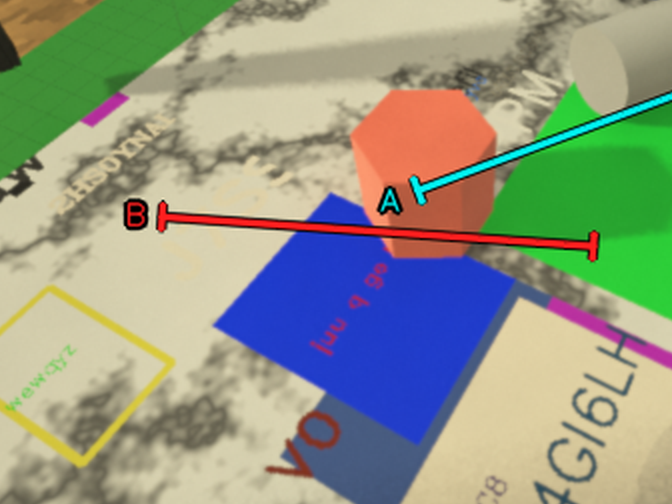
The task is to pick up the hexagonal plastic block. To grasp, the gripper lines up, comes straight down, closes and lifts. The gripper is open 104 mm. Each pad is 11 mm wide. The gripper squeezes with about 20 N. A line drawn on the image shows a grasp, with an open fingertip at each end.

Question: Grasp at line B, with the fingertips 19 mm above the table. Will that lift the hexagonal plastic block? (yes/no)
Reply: no
